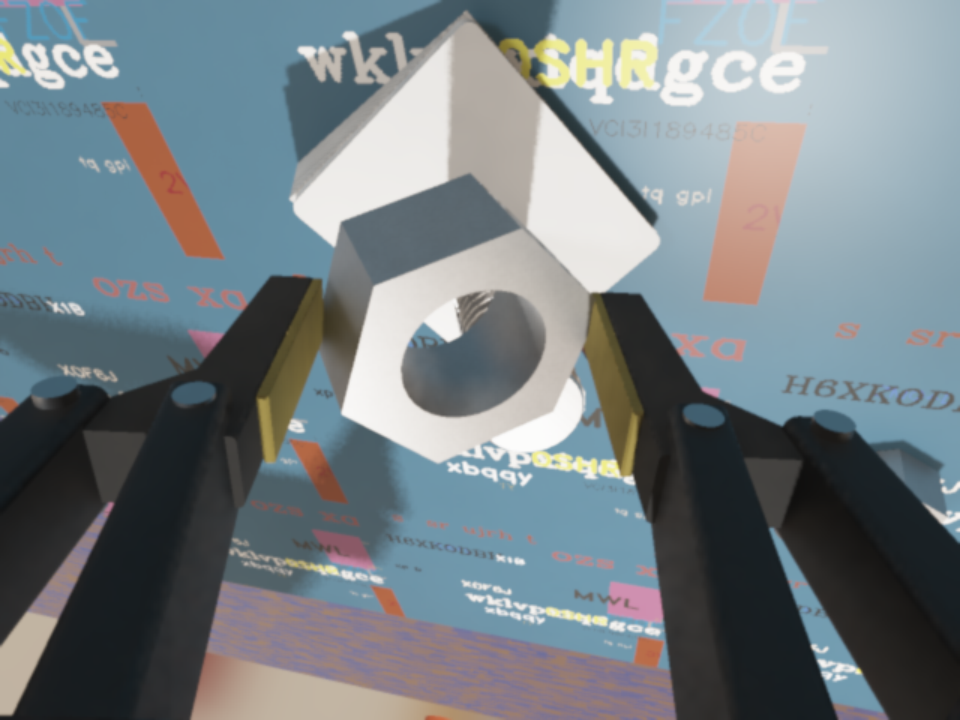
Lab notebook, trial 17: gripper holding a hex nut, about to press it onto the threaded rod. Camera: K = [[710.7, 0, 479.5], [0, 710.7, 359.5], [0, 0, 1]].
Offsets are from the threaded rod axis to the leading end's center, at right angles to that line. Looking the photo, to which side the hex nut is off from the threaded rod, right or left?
Left
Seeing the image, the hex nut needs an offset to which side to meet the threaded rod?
The right
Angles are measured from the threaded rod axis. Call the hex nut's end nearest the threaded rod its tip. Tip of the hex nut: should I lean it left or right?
Right.
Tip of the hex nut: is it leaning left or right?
Left.
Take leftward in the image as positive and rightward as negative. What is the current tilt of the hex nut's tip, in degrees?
13.1°
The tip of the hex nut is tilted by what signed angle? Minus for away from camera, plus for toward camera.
+8.8°
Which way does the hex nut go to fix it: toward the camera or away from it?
Away from the camera, 35.8 mm.
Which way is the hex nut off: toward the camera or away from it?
Toward the camera, 35.8 mm.
